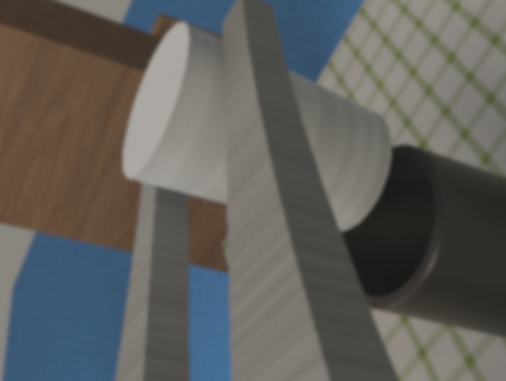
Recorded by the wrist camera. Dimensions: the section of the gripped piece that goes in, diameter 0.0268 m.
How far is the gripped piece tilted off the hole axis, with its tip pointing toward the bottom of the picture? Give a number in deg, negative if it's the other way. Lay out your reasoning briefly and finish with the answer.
Tip at (351, 170)
30 mm back along its center line: (214, 121)
If it were straight, that would be at (214, 127)
The difference has a component of 6.1 px toward the top of the picture
At about 5.6 px/mm, that's 6.1 / 5.6 = 1.1 mm
Its tail end leans asin(1.1 / 30) = 2° that way, so its tip points toward the bottom of the picture
Answer: 2

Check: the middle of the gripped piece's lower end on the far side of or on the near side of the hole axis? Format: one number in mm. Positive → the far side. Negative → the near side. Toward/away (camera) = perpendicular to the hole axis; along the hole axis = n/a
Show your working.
Tip at (351, 170), hole at (384, 224)
Gap along the axis ≈ 7.1 mm
Pushed straight in, it lands at (380, 179)
Its miss has a component of 16.4 px to the far side
Scale that way ≈ 3.06 px/mm
Offset = 16.4 / 3.06 = 5.4 mm
Answer: 5.4
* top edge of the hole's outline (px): (404, 155)
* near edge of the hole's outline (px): (430, 240)
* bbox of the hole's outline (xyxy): [342, 155, 435, 296]
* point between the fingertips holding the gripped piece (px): (203, 76)
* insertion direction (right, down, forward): [0.88, 0.27, 0.39]
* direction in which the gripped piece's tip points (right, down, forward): [0.88, 0.31, 0.37]
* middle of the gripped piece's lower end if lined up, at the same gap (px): (354, 216)
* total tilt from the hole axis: 3°
